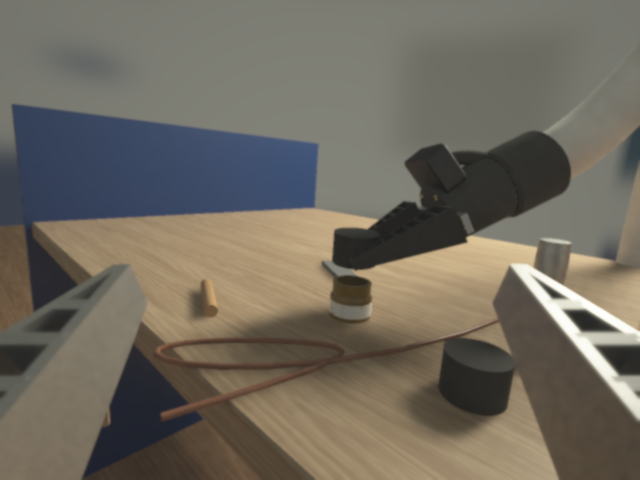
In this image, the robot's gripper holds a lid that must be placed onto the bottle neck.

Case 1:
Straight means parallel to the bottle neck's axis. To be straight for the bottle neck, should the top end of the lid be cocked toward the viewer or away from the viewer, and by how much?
Away from the viewer, 3°
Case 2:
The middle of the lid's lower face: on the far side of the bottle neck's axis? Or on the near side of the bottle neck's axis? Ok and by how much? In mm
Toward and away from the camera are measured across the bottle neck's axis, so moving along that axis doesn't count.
Unclear from this view: probably between 5.0 mm to the near side and 8.0 mm to the far side. A closer look or another angle would help.
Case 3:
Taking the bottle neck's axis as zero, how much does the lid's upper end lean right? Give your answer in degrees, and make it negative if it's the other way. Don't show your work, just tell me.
0
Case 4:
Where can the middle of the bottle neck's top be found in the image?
(352, 280)
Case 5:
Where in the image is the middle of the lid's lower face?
(354, 262)
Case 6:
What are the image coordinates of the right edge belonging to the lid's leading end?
(376, 264)
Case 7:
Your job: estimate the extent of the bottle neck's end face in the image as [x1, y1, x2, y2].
[333, 275, 371, 286]
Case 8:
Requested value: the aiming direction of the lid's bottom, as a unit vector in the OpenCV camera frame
[-0.06, 0.96, 0.26]
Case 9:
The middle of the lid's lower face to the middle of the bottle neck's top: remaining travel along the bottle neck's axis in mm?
18.5 mm
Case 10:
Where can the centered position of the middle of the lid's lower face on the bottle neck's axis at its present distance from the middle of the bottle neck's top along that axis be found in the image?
(353, 262)
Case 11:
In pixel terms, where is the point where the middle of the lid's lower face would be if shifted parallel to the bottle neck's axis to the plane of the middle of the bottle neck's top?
(352, 280)
